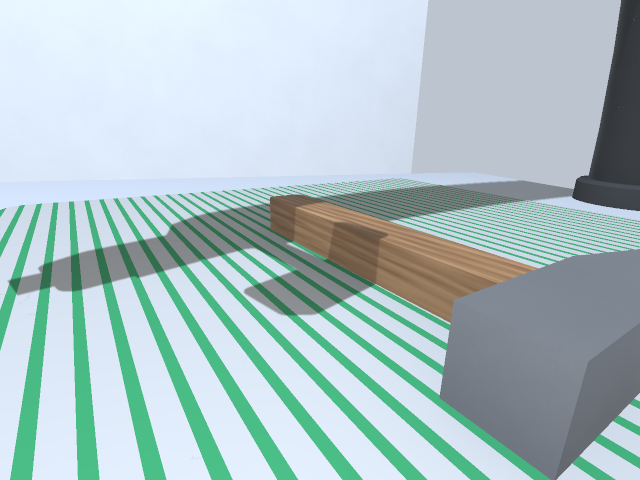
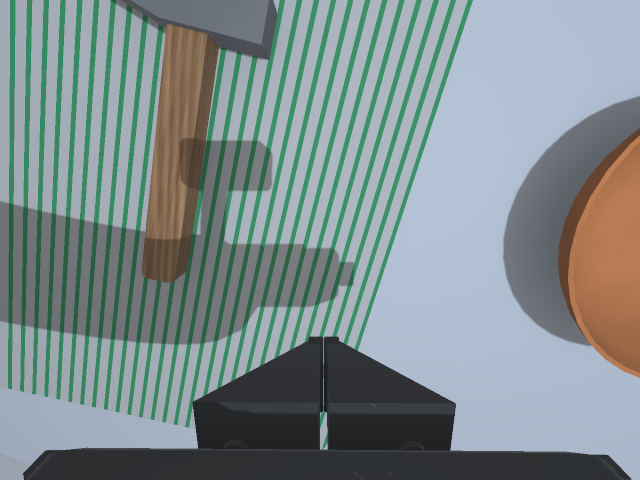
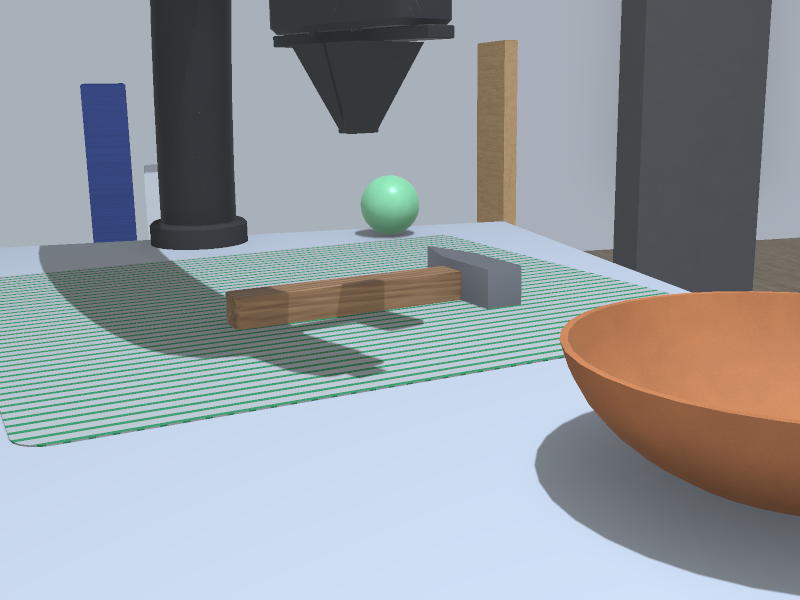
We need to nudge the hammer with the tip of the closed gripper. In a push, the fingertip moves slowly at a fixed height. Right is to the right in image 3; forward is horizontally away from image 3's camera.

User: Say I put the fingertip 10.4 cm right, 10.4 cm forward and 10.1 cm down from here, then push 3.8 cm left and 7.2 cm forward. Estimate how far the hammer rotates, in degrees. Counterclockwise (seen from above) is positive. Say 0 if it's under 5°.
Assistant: 33
